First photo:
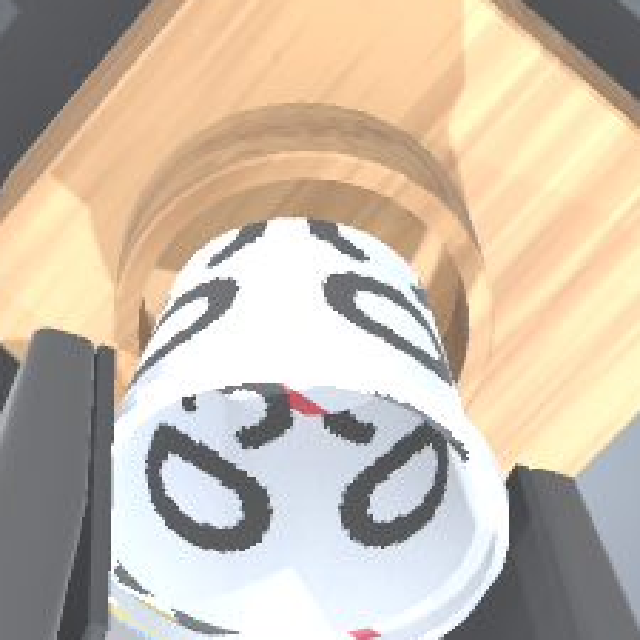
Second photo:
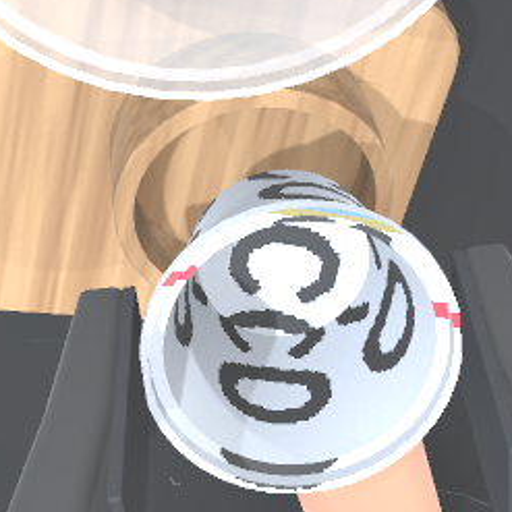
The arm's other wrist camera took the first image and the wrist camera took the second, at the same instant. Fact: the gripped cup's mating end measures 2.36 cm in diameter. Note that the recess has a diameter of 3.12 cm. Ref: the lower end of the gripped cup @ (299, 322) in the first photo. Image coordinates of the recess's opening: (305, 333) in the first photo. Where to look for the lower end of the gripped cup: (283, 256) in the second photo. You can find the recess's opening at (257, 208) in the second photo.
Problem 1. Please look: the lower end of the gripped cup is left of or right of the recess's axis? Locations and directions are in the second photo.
Right
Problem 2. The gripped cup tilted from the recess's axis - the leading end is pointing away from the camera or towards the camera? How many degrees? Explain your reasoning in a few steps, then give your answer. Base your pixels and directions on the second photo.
Leading end at (283, 256)
20 mm back along its center line: (299, 332)
If it were straight, that would be at (308, 369)
The difference has a component of 33.5 px towards the camera
At about 6.28 px/mm, that's 33.5 / 6.28 = 5.3 mm
Its tail end leans asin(5.3 / 20) = 15° that way, so its leading end points away from the camera
Final answer: 15° away
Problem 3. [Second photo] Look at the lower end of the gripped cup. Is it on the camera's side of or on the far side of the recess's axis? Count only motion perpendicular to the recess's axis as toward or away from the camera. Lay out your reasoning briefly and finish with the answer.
The second photo: leading end at (283, 256), recess at (257, 208)
The first photo: leading end at (299, 322), recess at (305, 333)
Let g be the gap along the axis, d the offset away from the second photo's camera, and s the offset to the right in the second photo
s ≈ 2.0 mm
In the second photo it looks 6.6 mm out along the axis: 0.63 g + 0.78 d - 0.01 s = 6.6
In the first photo it looks -1.1 mm out along the axis: 0.45 g - 0.83 d - 0.33 s = -1.1
Solving: g = 5.9 mm, d = 3.7 mm
Final answer: Far side
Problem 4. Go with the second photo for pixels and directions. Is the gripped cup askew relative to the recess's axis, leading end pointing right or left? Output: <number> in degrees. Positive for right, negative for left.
+1
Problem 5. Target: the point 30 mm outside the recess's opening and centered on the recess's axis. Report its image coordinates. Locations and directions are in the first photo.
(320, 504)
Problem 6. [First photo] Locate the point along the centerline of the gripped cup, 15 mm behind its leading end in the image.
(292, 440)
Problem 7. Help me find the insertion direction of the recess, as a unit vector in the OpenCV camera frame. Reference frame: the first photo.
[-0.08, -0.42, 0.90]
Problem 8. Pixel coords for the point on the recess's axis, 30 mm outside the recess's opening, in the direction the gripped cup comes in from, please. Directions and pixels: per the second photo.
(292, 376)
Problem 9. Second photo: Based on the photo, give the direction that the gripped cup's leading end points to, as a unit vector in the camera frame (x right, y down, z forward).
[-0.15, -0.37, 0.92]
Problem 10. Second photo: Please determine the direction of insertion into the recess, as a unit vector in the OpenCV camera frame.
[-0.20, -0.59, 0.78]
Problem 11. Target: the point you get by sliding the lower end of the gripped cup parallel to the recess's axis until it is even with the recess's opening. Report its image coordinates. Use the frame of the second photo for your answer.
(276, 227)
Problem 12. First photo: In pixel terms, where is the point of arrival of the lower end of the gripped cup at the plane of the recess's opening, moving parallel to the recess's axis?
(297, 293)
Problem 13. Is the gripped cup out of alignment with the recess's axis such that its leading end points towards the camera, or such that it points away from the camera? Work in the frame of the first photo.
Towards
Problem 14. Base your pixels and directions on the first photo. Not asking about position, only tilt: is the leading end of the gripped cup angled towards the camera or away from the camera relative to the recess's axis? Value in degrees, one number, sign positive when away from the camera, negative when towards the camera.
-15
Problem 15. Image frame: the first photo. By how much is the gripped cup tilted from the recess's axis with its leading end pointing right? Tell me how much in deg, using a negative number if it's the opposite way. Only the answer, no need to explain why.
+5
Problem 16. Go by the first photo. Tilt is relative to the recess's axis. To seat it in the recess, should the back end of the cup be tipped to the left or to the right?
right
